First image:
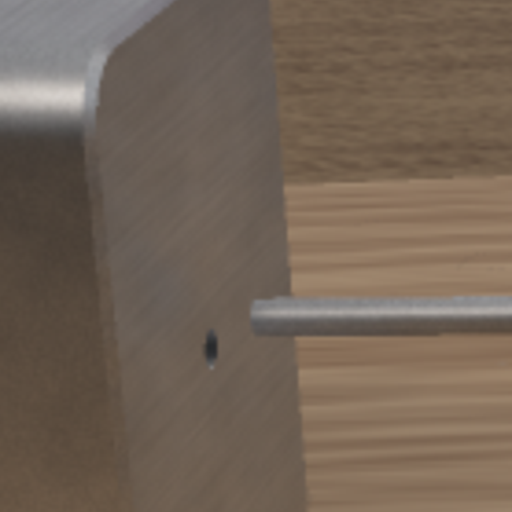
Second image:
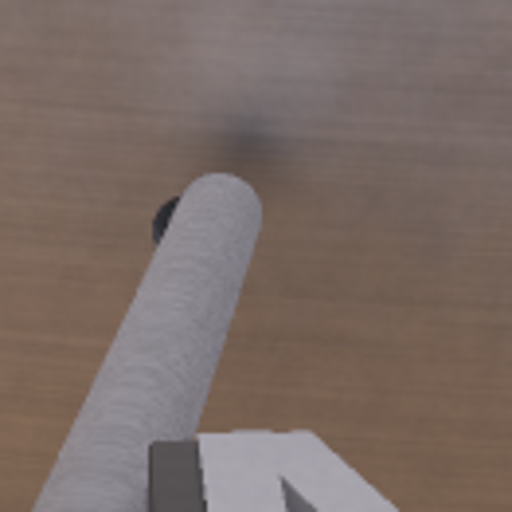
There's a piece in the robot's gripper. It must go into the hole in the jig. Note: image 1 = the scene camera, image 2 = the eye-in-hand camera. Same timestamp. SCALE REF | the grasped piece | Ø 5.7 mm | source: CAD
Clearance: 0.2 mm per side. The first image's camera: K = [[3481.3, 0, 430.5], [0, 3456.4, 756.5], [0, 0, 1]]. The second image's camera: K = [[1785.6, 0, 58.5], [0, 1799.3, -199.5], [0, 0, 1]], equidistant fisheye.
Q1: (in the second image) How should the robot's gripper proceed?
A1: Swing the piece's tail end 2° away from the camera, pivoting on its tip. Move the piece 1.4 mm left and 4.8 mm away from the camera. Then slide it straight in.
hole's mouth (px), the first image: (211, 348)
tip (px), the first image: (257, 318)
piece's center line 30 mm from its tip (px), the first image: (446, 316)
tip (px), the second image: (220, 214)
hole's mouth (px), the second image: (193, 233)
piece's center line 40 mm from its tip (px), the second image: (114, 481)
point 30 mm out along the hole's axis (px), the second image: (128, 427)
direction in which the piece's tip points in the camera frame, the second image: [0.21, -0.09, 0.97]
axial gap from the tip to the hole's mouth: 6.9 mm
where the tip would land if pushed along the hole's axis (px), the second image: (230, 179)
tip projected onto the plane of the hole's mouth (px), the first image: (213, 316)

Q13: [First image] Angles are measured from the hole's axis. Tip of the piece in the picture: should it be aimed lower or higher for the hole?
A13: higher
